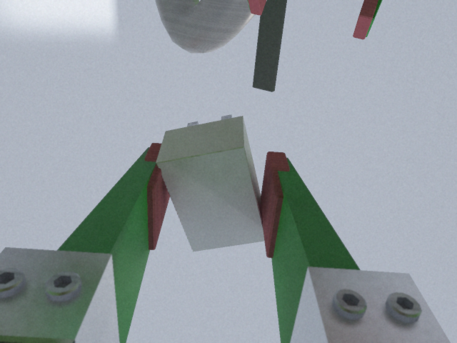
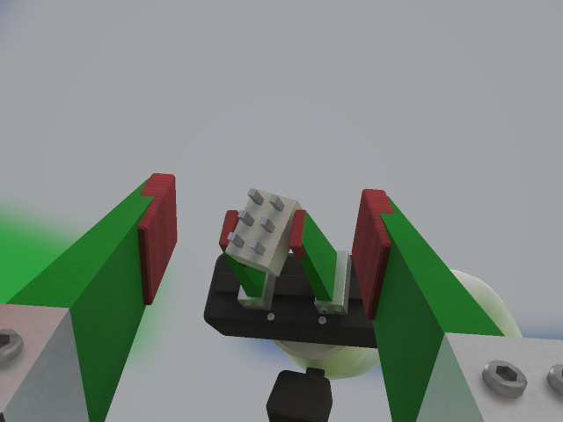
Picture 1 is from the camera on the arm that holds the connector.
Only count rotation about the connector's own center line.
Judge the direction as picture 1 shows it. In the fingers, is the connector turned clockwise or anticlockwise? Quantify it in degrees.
Anticlockwise, 17°

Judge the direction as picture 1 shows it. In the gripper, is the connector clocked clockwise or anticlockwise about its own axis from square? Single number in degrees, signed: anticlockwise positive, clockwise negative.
17
